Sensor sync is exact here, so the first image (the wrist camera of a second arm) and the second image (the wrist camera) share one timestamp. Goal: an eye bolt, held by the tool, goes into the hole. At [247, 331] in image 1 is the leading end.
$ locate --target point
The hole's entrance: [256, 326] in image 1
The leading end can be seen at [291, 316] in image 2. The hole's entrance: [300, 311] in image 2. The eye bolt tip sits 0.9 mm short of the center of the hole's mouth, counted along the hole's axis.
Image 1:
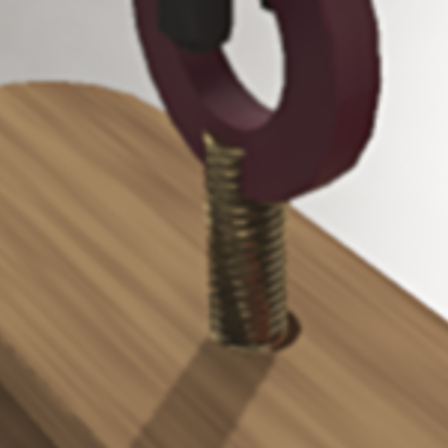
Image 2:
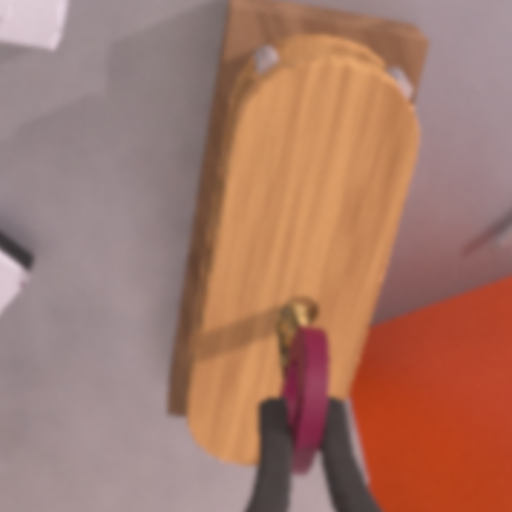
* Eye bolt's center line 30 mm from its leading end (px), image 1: [245, 61]
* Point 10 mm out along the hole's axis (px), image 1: [262, 245]
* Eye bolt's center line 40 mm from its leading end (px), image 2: [303, 420]
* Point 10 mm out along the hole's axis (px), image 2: [305, 335]
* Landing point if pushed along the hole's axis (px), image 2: [291, 314]
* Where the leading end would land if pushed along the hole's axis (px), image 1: [247, 338]
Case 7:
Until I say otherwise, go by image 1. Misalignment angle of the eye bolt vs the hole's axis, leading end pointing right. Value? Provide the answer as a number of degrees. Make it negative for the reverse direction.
3
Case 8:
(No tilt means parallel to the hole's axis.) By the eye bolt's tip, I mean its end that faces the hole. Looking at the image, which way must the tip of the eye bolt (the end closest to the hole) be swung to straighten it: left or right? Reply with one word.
left
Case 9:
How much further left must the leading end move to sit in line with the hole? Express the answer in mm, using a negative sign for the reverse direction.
-0.9
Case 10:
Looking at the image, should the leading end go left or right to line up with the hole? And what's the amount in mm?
Right, 0.9 mm
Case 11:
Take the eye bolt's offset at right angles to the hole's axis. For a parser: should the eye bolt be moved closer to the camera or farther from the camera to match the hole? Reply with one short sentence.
It should be moved farther from the camera.
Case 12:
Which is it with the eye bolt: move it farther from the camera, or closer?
Move it farther from the camera, 2.1 mm.
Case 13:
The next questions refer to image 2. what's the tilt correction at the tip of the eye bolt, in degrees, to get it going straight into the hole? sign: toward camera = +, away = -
+3°
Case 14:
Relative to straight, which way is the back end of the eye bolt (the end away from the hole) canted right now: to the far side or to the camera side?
Camera side
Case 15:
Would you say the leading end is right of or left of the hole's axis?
Left
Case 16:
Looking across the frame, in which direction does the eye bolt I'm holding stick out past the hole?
To the left.
